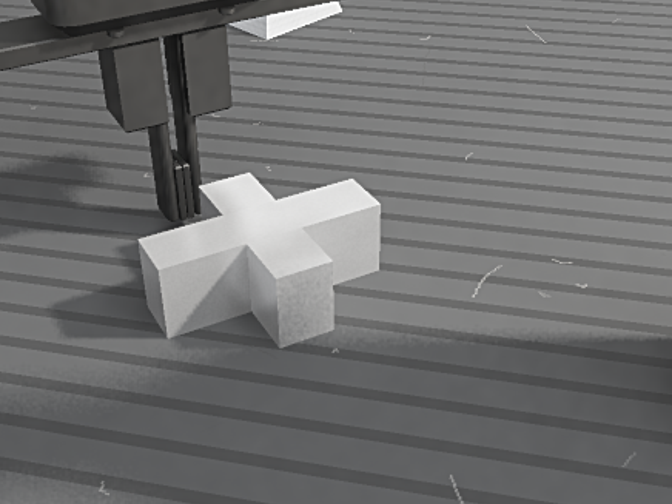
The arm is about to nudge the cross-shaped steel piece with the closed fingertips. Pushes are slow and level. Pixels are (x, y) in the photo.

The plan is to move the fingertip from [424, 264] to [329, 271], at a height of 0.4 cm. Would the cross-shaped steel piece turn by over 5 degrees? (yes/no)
yes
